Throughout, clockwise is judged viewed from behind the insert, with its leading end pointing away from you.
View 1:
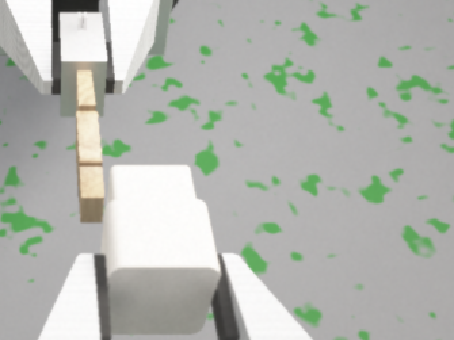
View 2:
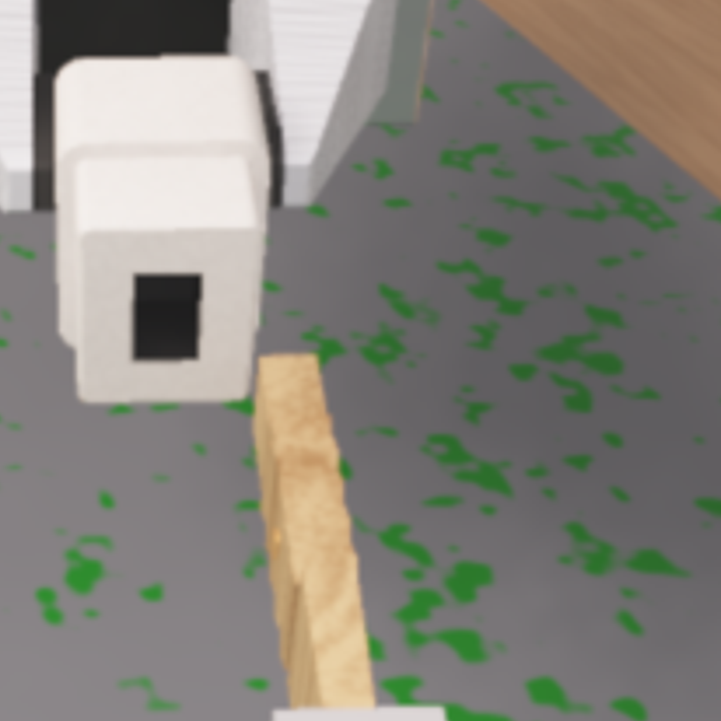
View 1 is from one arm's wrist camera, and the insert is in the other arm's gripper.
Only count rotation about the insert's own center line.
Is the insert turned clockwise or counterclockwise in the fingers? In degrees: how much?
0°
